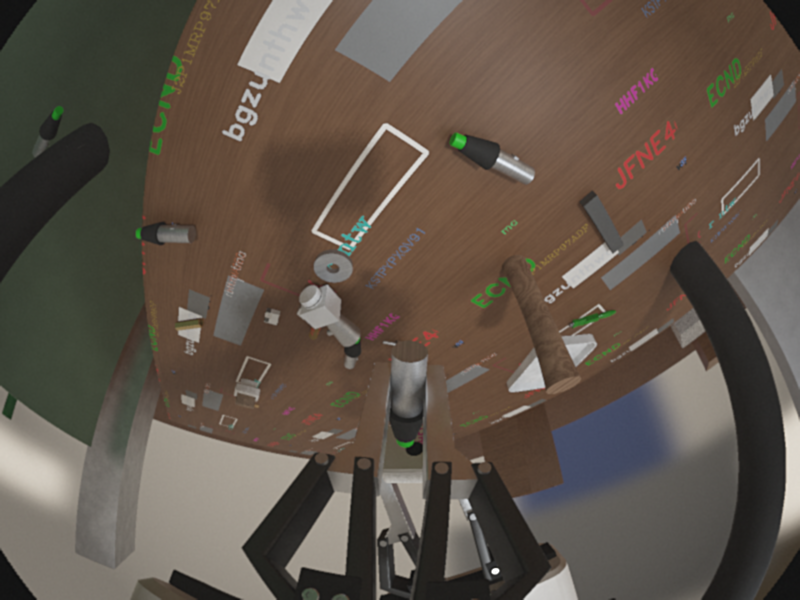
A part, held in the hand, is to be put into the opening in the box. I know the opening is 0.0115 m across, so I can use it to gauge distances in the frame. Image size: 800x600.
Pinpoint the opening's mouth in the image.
[414, 448]
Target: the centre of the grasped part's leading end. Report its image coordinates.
[405, 440]
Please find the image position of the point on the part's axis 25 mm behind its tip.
[406, 414]
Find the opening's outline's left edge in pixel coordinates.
[405, 450]
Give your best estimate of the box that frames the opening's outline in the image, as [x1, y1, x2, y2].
[405, 441, 423, 456]
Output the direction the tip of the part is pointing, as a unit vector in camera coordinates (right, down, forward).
[-0.02, 0.89, 0.46]
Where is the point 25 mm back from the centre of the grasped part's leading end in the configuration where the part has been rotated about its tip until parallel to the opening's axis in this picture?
[399, 414]
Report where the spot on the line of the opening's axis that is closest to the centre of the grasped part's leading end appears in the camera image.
[412, 437]
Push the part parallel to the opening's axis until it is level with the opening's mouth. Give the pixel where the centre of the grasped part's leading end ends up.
[407, 451]
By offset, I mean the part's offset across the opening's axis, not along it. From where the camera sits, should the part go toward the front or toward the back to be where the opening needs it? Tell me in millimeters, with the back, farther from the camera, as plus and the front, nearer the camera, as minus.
+1.4 mm
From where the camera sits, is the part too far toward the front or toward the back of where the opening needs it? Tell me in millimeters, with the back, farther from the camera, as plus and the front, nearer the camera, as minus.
-1.4 mm
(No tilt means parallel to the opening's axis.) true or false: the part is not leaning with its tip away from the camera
false
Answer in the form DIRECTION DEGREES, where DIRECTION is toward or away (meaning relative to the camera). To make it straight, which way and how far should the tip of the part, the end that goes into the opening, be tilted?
toward 2
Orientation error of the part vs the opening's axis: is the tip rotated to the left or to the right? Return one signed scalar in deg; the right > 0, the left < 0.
-8
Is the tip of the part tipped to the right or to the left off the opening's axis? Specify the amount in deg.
left, 8 degrees
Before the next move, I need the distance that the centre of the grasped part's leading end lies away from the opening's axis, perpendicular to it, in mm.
5.1 mm
